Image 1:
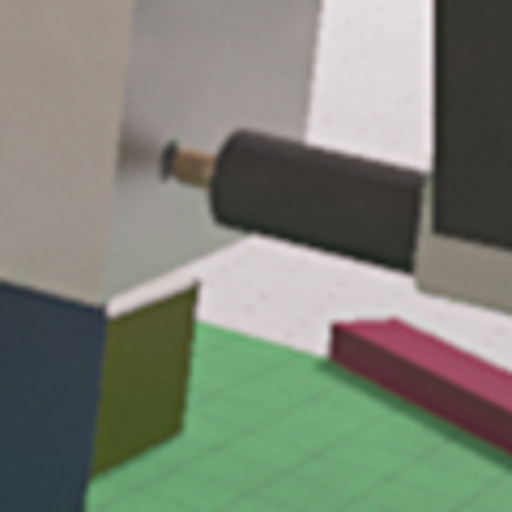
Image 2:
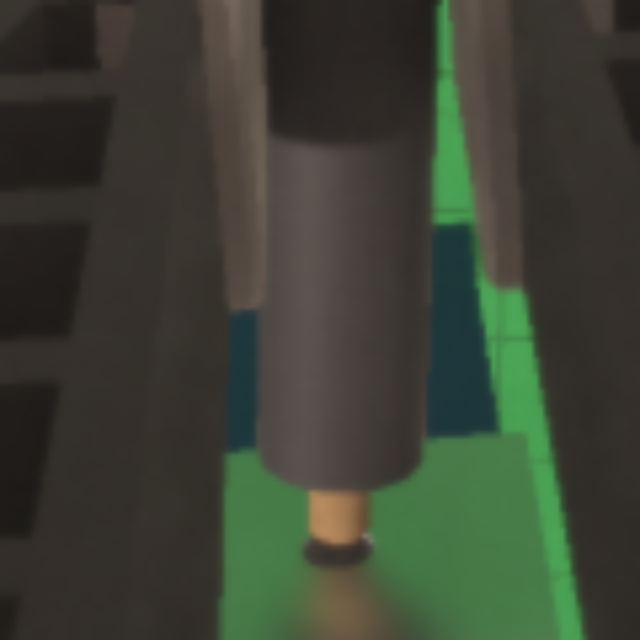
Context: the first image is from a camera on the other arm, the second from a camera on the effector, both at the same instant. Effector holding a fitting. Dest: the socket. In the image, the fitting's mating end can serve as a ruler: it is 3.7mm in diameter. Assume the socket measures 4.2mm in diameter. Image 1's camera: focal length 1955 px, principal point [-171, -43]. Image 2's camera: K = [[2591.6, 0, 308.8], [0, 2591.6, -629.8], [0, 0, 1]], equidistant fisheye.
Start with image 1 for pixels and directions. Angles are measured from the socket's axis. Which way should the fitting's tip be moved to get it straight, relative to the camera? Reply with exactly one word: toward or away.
toward

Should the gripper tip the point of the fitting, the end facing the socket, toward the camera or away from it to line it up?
Toward the camera
